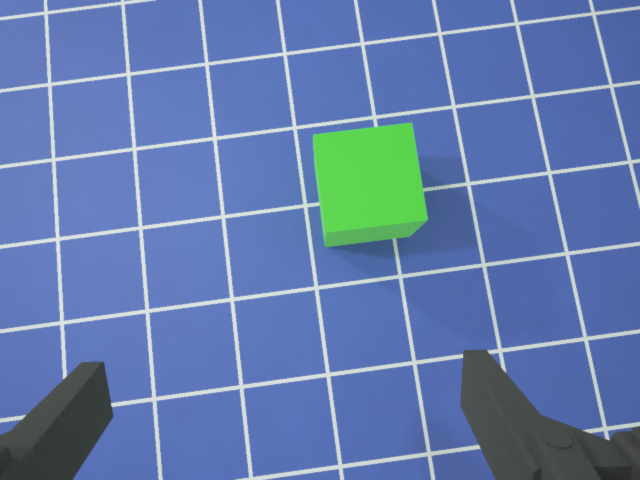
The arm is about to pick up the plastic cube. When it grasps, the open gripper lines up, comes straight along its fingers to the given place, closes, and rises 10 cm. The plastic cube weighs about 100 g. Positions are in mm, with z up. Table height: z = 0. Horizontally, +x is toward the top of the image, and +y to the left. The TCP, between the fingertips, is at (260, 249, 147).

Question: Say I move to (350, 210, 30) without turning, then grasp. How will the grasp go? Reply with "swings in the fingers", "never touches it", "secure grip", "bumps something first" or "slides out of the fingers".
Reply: secure grip

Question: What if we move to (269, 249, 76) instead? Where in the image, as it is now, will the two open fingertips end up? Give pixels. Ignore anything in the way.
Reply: (189, 337) and (409, 330)

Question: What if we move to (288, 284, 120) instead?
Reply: (43, 281) and (321, 272)
